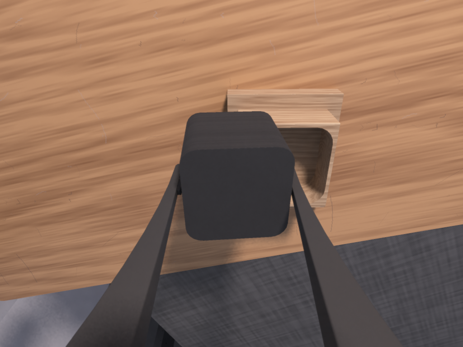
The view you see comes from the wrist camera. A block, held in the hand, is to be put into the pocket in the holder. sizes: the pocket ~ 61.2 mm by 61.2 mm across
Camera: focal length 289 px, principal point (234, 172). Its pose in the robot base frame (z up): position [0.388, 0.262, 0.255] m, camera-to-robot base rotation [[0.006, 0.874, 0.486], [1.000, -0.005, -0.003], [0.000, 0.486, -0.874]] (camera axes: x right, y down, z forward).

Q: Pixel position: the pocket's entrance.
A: (285, 168)
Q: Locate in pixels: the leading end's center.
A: (230, 152)
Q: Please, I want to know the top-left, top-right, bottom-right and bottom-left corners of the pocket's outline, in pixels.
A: (242, 128), (335, 127), (322, 203), (241, 204)
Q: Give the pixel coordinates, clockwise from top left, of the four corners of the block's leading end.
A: (185, 112), (274, 110), (268, 185), (191, 188)
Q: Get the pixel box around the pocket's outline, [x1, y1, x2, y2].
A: [241, 127, 335, 204]
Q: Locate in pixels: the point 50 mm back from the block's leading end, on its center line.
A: (237, 195)
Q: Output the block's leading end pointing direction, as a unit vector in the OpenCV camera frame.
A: [-0.08, -0.49, 0.87]
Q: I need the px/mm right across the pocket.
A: 1.4
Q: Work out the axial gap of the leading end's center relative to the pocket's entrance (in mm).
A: 8 mm
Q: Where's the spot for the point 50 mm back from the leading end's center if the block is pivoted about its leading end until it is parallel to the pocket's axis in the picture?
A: (229, 194)
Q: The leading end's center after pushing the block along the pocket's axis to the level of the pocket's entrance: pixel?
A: (230, 146)
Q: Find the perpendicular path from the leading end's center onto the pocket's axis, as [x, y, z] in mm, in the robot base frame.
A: [17.2, 38.6, 0.0]
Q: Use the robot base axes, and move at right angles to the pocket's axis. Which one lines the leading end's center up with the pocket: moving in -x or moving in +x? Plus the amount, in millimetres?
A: +x, 17 mm
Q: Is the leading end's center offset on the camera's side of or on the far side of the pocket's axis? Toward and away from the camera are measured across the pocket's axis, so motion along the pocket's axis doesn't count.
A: Camera's side
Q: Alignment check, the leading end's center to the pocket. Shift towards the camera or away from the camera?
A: Away
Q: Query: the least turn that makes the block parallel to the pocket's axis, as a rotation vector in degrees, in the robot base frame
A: [5, -1, 0]
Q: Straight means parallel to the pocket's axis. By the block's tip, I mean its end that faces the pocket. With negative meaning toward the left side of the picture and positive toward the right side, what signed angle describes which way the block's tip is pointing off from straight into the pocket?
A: -4°
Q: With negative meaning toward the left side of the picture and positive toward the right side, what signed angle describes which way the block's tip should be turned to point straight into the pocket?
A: +4°
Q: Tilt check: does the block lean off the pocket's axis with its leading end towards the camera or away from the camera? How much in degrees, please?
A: Towards, 1°
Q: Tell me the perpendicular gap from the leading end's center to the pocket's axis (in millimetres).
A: 42 mm
